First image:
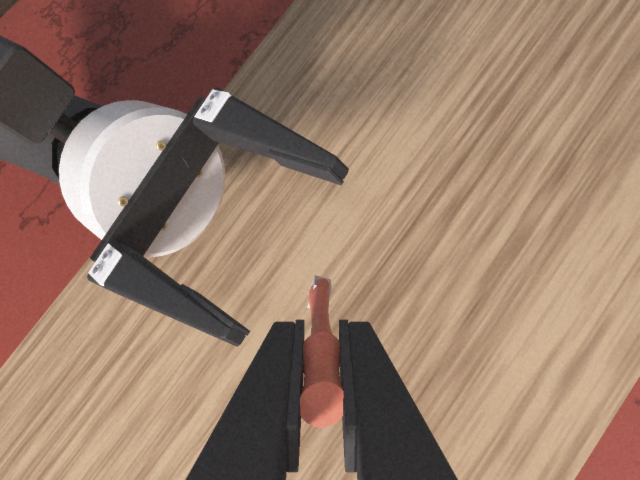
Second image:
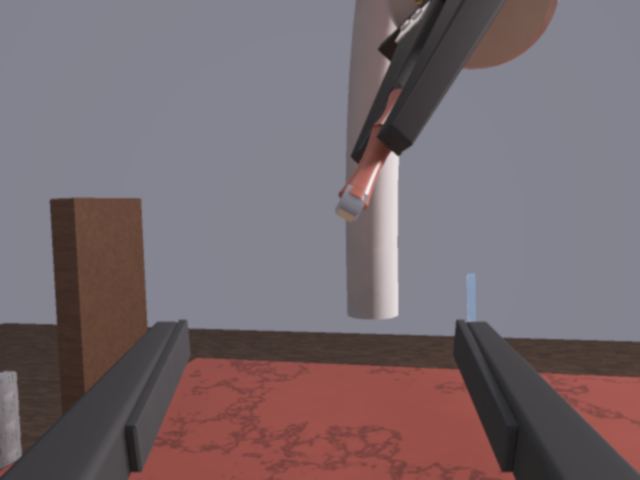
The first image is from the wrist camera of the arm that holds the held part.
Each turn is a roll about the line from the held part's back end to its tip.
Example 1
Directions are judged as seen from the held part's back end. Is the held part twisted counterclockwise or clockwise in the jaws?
Clockwise

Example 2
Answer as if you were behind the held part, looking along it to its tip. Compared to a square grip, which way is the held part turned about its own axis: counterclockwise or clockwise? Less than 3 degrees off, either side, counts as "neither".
Clockwise
